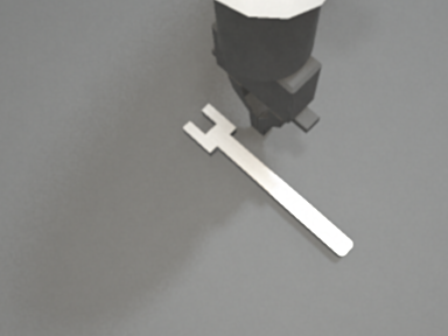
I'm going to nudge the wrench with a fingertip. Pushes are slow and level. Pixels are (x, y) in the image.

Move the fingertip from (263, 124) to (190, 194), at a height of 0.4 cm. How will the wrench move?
It slides, and turns counterclockwise by about 40° (seen from above).
